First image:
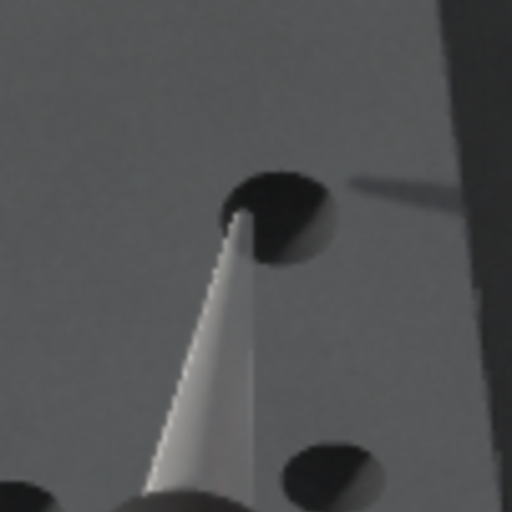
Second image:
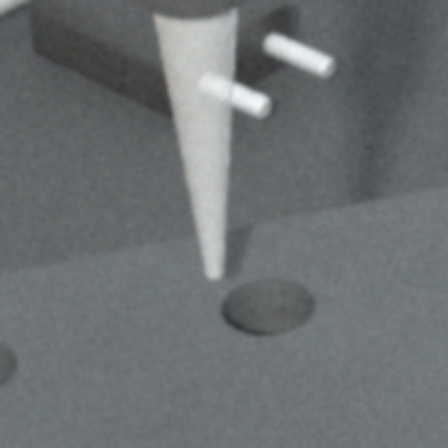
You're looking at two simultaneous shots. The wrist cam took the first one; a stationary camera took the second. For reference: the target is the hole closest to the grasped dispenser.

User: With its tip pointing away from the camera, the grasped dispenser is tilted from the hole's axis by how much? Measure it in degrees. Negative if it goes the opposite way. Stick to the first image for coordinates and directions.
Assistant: 0
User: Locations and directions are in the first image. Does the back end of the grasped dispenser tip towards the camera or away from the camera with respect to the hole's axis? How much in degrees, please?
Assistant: 0°
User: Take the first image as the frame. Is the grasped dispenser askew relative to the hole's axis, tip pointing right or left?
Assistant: right
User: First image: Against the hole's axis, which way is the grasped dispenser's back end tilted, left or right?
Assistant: left
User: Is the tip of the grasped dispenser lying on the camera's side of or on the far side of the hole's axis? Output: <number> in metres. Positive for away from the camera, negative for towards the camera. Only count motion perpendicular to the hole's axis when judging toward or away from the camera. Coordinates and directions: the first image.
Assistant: -0.0062
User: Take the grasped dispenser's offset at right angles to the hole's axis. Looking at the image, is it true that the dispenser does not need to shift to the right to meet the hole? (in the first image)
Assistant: No
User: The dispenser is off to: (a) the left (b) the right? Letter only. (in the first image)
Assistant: a
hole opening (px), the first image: (280, 219)
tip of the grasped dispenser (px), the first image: (243, 218)
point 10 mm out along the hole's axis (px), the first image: (279, 285)
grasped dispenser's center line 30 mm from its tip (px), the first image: (208, 443)
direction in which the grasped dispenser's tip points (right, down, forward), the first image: [0.14, -0.69, 0.71]
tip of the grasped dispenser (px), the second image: (214, 274)
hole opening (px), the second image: (268, 306)
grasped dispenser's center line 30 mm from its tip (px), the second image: (200, 71)
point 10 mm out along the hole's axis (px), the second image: (264, 239)
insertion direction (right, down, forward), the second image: [-0.02, 0.87, 0.49]
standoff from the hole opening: 0.0081 m
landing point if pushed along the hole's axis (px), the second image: (218, 328)
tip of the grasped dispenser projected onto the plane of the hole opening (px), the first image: (245, 166)
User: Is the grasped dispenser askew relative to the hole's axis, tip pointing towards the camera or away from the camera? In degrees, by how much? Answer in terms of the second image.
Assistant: away, 5°
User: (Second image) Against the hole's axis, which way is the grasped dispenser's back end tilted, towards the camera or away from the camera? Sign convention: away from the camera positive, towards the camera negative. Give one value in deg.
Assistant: -5
